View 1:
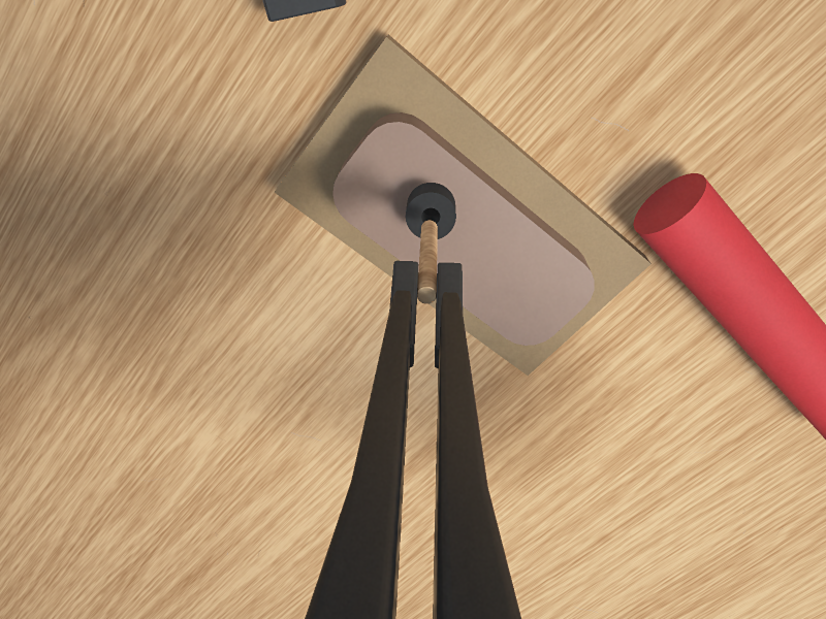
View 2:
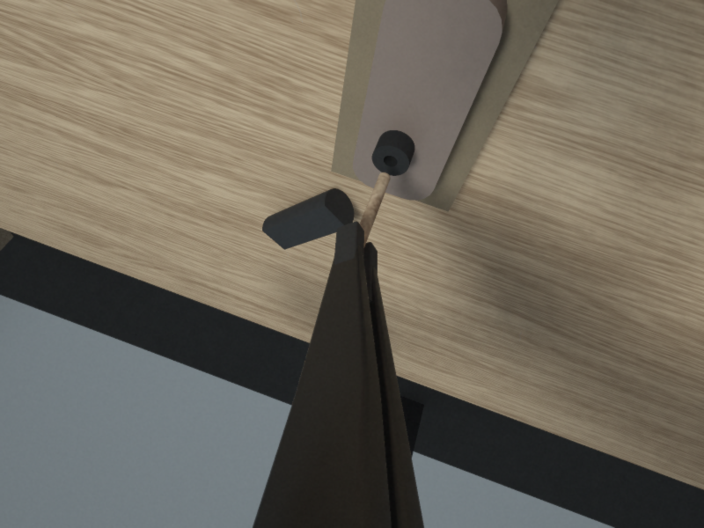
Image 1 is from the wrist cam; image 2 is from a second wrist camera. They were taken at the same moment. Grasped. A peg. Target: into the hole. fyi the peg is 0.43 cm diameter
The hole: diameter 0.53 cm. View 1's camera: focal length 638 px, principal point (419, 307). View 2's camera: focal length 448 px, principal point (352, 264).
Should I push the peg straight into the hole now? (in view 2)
Yes. It's lined up and straight, so guide it straight in.
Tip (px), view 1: (429, 227)
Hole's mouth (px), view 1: (430, 216)
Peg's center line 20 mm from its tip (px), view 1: (428, 258)
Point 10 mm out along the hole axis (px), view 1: (430, 230)
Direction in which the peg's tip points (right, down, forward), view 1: [0.03, -0.49, 0.87]
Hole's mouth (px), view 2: (390, 161)
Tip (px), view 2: (384, 176)
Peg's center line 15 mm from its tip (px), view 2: (373, 206)
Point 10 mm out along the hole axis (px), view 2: (383, 179)
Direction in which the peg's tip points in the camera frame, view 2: [0.31, -0.79, 0.54]
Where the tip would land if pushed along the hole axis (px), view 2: (390, 161)
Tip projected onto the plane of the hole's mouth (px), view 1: (429, 216)
